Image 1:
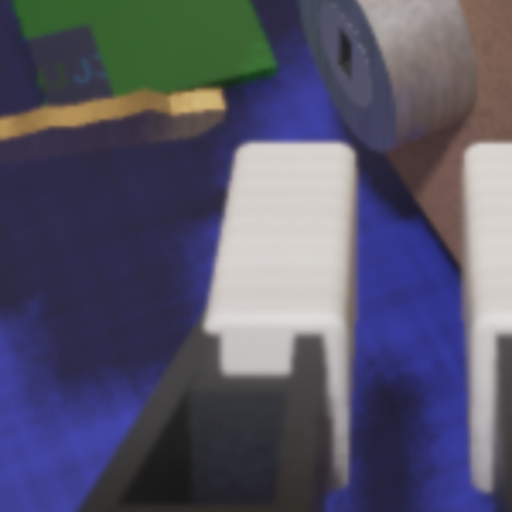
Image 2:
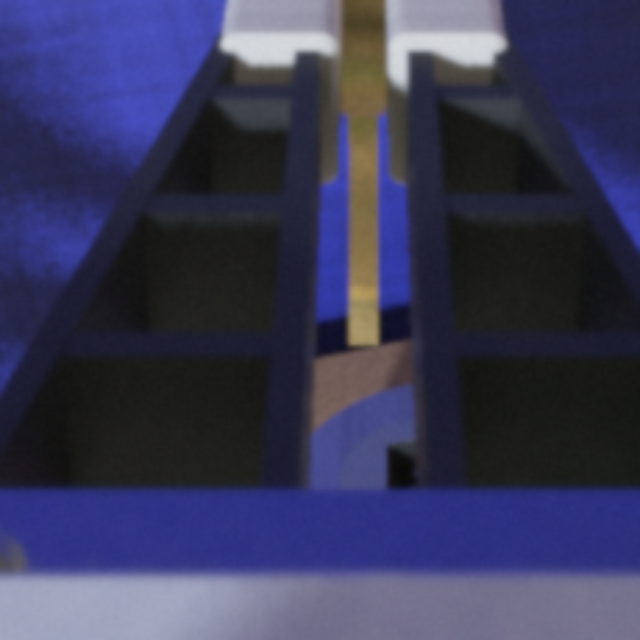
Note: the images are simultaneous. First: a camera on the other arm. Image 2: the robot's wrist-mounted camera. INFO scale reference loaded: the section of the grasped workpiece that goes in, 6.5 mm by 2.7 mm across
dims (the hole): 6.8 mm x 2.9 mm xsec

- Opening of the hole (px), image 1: (345, 54)
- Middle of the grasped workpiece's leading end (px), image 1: (221, 104)
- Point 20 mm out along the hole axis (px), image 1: (182, 119)
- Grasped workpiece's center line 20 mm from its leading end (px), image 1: (37, 130)
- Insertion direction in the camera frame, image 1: [0.87, -0.35, 0.34]
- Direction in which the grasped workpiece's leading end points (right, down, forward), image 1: [0.96, -0.13, 0.25]
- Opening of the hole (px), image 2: (401, 466)
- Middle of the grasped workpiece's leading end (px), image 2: (363, 338)
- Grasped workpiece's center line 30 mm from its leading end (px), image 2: (363, 66)
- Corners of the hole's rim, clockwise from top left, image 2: (386, 444), (415, 439), (417, 488), (387, 494)
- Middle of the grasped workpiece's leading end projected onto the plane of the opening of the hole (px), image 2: (401, 465)
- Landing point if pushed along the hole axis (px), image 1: (345, 55)

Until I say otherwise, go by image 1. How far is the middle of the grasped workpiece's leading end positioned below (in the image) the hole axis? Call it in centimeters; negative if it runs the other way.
0.0

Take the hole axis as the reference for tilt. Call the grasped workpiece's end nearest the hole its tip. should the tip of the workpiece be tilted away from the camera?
yes

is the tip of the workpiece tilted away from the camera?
no

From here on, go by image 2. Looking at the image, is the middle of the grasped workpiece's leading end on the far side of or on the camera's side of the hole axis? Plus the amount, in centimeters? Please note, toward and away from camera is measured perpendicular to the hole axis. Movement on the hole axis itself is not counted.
0.0 cm
